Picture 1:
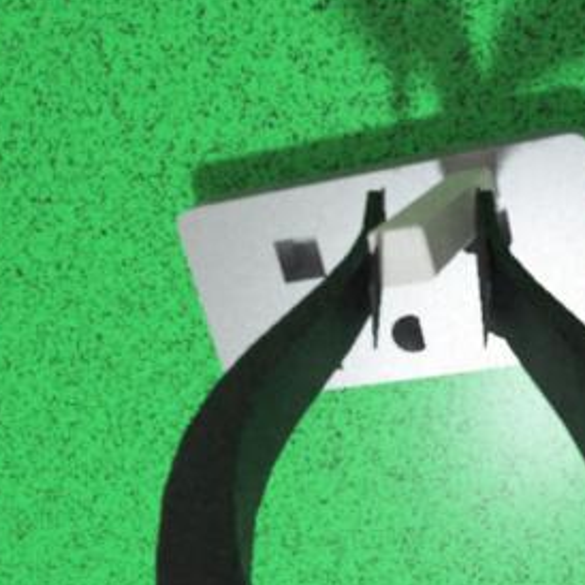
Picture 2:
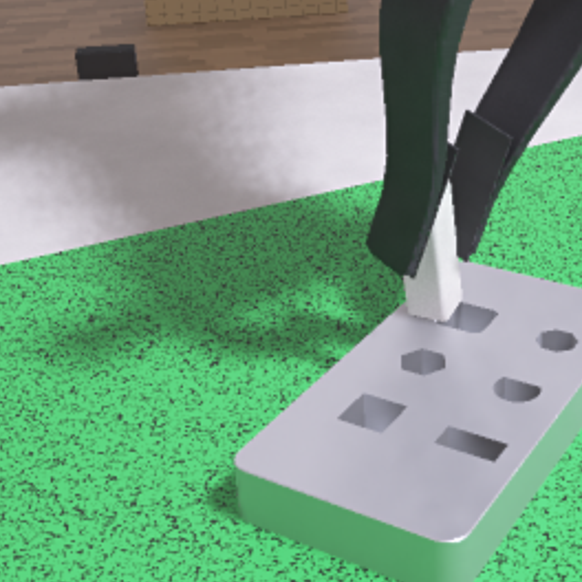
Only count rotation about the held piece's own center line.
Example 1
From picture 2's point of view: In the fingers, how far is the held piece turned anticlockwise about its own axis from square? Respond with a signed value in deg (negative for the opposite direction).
+16
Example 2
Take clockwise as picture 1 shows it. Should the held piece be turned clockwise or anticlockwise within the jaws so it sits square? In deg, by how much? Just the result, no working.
Clockwise, 16°
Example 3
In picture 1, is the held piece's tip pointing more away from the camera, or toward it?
Away
